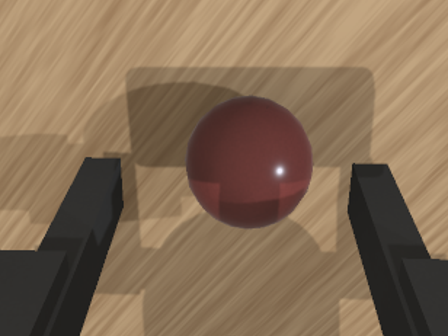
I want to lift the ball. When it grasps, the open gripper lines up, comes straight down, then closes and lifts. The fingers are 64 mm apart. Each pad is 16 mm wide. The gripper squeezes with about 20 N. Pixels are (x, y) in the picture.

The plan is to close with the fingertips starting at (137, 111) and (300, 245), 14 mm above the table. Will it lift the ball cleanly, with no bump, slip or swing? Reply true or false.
true
